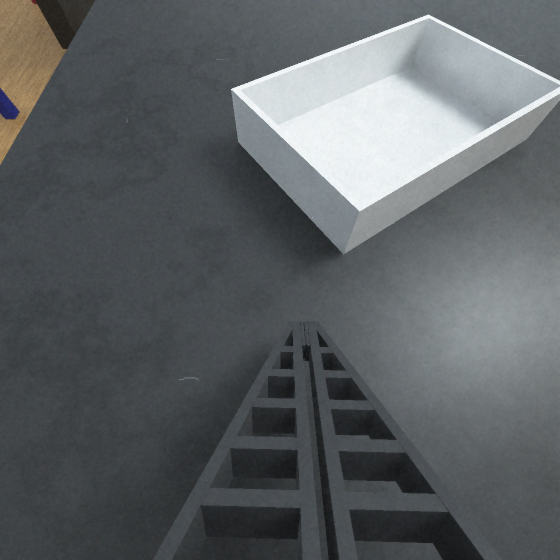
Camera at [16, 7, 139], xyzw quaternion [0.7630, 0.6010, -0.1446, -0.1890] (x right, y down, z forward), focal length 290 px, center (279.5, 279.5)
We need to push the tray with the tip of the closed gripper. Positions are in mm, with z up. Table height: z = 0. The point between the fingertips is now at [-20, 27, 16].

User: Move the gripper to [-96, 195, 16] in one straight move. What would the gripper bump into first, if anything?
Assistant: Nothing

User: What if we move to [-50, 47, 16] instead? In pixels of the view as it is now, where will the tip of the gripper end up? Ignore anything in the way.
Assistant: [325, 263]

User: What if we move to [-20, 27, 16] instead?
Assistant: [302, 328]

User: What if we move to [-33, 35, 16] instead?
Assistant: [313, 297]

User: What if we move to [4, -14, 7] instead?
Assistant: [222, 413]

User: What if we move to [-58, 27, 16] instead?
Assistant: [282, 257]
